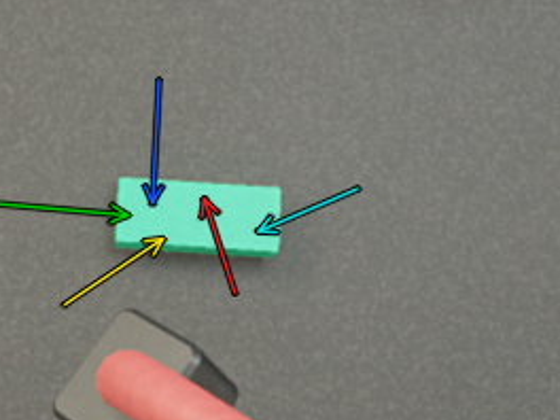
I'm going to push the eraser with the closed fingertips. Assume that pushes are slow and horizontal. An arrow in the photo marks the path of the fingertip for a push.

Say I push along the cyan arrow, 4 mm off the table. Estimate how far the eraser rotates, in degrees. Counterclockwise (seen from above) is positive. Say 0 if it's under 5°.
-12
